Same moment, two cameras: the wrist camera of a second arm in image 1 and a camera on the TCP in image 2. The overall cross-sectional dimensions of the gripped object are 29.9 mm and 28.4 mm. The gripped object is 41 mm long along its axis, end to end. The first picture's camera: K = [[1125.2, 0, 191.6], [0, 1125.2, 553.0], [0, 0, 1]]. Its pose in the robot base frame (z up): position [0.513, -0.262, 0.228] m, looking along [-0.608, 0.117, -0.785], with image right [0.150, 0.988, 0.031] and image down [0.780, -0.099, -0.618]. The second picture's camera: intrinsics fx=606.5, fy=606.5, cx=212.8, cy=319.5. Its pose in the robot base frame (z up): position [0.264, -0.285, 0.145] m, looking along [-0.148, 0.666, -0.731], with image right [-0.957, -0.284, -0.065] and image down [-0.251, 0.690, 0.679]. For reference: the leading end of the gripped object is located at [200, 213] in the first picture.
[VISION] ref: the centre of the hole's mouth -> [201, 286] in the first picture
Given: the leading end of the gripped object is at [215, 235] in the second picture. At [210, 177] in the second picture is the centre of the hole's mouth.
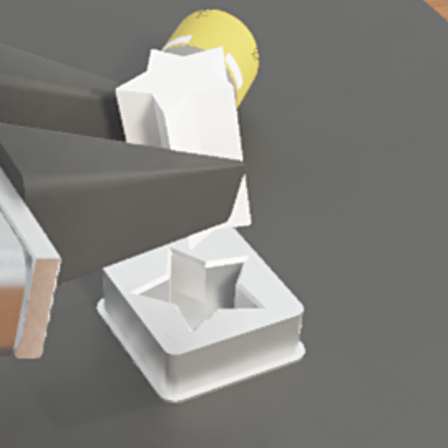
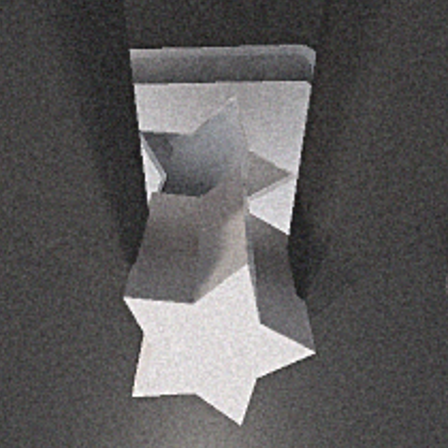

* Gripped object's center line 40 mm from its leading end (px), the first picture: [178, 80]
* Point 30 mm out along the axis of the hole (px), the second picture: [199, 253]
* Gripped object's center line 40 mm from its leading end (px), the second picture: [211, 346]
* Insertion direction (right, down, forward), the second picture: [0.06, -0.68, 0.73]
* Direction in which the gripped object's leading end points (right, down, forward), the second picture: [0.02, -0.54, 0.84]
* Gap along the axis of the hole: 23 mm
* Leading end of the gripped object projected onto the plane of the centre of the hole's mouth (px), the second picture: [221, 178]
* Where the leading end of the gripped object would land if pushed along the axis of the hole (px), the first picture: [197, 280]
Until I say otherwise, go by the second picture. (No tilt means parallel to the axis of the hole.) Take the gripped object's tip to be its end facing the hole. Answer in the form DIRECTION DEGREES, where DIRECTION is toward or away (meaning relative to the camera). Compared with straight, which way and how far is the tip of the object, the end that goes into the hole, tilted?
away 10
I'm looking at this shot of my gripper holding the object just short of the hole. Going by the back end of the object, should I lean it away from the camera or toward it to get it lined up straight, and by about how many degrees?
Away from the camera, 10°
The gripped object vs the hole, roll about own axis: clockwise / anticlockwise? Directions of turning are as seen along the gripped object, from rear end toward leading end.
Clockwise
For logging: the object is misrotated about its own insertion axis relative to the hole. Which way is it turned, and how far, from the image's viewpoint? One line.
clockwise 3 degrees
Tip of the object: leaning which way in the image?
Left
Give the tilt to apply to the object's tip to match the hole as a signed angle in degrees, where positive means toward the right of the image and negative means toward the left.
+2°
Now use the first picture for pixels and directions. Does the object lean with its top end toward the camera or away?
toward
